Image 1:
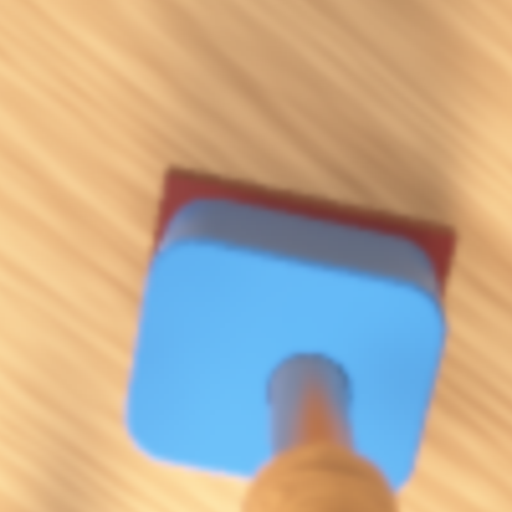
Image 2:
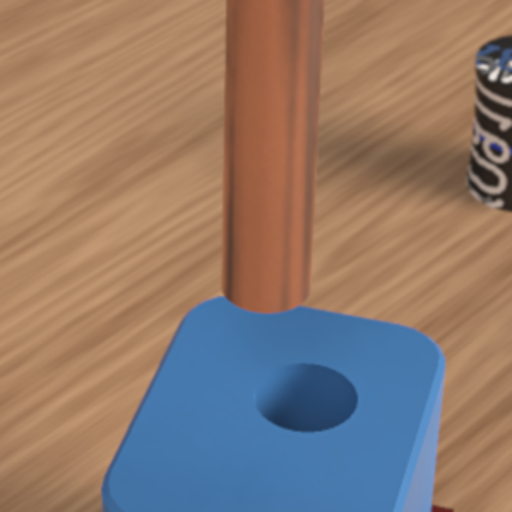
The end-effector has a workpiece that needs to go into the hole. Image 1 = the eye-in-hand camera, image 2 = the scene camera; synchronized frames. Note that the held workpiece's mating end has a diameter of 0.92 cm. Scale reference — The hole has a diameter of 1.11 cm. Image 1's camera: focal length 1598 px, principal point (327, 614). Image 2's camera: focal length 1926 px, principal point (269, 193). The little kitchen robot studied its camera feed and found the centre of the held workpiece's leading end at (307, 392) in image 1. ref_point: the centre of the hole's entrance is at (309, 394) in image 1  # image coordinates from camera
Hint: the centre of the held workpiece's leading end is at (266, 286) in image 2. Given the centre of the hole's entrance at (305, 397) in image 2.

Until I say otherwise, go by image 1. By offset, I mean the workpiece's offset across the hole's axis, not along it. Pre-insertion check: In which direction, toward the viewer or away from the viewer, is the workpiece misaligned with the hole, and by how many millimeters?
Toward the viewer, 4.5 mm

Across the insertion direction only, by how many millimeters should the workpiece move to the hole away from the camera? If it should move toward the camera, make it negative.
+4.5 mm

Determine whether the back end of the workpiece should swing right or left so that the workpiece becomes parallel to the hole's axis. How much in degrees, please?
left, 2.2°

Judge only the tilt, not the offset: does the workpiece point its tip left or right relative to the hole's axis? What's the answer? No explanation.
left

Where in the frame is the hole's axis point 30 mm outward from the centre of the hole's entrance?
(306, 470)

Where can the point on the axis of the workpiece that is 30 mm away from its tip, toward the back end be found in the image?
(315, 475)

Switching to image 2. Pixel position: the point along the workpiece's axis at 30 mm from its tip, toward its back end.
(274, 24)

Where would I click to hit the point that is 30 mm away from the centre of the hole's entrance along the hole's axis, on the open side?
(316, 162)

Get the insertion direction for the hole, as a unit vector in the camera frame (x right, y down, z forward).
[-0.02, 0.82, 0.57]

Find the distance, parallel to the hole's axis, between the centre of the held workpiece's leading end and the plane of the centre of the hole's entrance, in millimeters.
14.5 mm

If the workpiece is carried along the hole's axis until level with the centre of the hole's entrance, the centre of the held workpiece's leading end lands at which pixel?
(262, 394)

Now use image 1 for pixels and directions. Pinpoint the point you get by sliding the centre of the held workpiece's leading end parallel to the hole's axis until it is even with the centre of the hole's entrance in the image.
(309, 359)

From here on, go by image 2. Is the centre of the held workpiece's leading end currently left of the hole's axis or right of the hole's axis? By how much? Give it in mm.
left, 4.5 mm

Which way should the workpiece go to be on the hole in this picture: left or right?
right

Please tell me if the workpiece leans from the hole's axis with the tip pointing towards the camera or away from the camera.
towards
